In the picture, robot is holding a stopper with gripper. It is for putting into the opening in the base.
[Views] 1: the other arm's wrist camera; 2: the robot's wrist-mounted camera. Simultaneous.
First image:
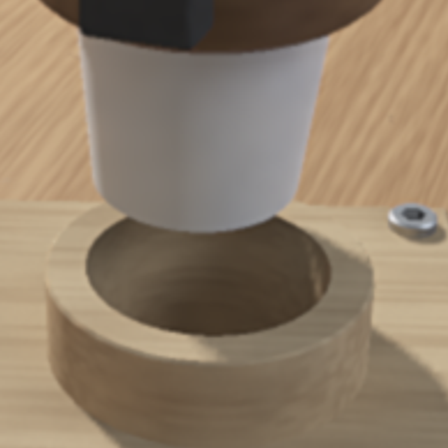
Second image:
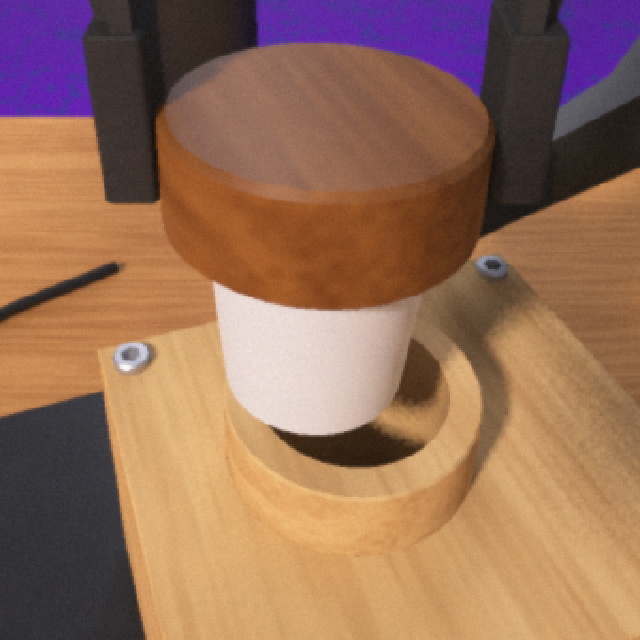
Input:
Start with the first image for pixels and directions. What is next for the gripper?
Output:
Shift the stopper 0.18 cm to the right and 0.75 cm nearer to the camera. Then slide it straight in.
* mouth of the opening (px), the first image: [206, 264]
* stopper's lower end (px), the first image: [194, 175]
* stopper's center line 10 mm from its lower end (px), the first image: [197, 107]
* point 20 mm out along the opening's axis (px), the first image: [210, 125]
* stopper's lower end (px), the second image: [313, 366]
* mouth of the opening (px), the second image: [352, 386]
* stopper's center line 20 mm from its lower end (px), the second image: [318, 257]
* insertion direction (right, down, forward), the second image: [-0.01, 0.86, 0.51]
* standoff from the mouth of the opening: 0.87 cm
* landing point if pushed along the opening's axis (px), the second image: [312, 406]
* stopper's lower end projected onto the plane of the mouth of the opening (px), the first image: [193, 232]
